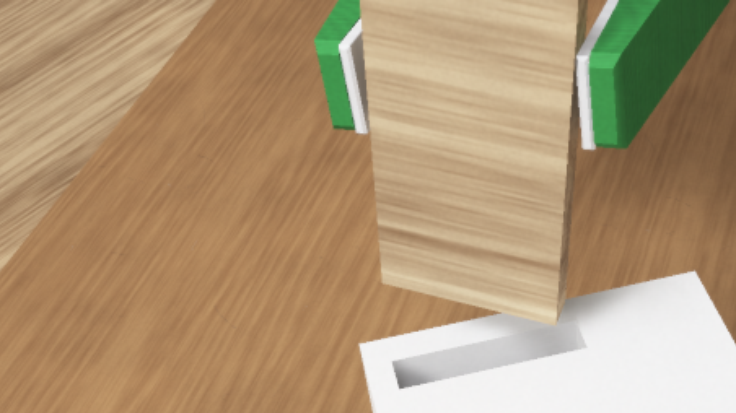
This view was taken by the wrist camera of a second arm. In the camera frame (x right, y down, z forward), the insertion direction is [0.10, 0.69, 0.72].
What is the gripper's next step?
Tilt the grasped slat's tail end 4 degrees left and 8 degrees to the far side, pivoting on its tip. Roll it 32 degrees counterclockwise, as seen from its tail end. Move the grasped slat 2 mm right and 7 mm to the near side. Then guide it straight in.
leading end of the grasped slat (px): (473,293)
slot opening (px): (488,354)
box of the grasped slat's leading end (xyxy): [382, 261, 565, 326]
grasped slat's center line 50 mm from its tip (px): (472,72)
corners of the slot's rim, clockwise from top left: (391,361), (575,320), (587,347), (399,389)
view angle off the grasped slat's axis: 43 degrees
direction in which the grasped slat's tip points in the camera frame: [0.01, 0.59, 0.81]
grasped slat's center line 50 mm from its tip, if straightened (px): (444,48)
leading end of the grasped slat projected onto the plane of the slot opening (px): (477,330)
